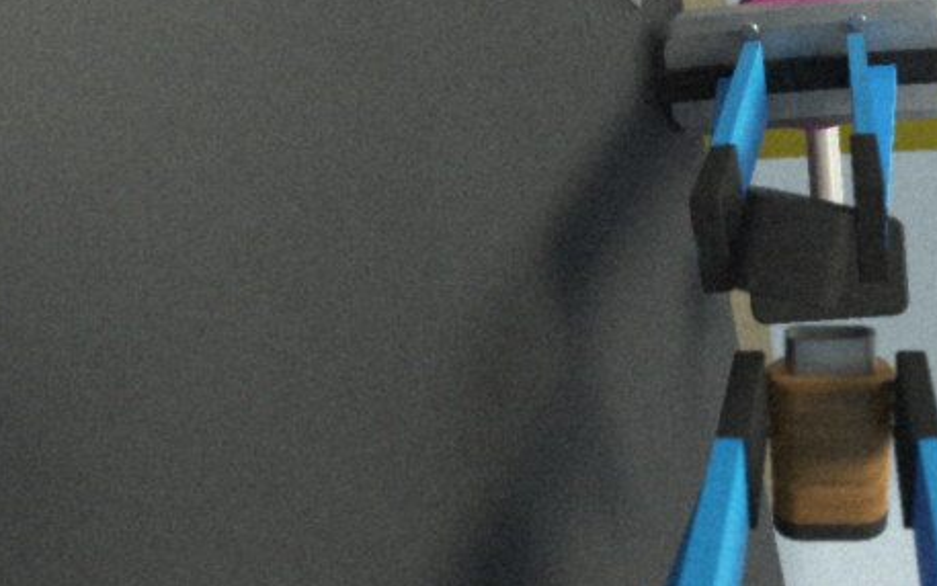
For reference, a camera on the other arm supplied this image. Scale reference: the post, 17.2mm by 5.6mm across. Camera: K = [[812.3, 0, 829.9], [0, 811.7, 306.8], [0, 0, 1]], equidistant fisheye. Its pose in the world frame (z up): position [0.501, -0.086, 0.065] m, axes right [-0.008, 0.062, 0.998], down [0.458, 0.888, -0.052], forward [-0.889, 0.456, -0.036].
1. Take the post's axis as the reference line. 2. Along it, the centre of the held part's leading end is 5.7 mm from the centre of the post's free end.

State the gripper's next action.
Tilt the held part's rear end 12.5 degrees left and 10.0 degrees toward the camera, pivoting on its leading end. Roll it 3.1 degrees counterclockwise, as seen from its rear end. Shift the held part 8.7 mm right and 4.7 mm toward the camera. Then push it straight on.
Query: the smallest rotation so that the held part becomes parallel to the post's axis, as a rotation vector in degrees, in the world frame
[12, 1, 10]
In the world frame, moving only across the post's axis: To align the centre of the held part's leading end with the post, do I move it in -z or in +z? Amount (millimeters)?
+z, 8.9 mm
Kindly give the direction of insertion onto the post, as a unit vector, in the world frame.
[0.00, 1.00, -0.06]
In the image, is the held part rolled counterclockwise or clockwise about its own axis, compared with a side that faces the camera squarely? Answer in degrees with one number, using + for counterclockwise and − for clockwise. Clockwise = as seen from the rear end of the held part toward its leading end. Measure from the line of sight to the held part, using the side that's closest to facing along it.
-1.9
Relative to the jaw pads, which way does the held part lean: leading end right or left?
Left
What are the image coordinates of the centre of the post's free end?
(830, 332)
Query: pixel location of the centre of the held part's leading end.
(782, 293)
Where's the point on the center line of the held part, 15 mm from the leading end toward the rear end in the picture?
(799, 216)
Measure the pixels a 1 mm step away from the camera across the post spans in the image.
2.6
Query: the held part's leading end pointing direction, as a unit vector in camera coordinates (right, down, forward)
[-0.21, 0.94, 0.28]
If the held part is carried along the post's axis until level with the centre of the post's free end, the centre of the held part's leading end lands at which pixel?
(783, 320)
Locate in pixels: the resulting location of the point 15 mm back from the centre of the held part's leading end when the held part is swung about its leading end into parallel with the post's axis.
(780, 218)
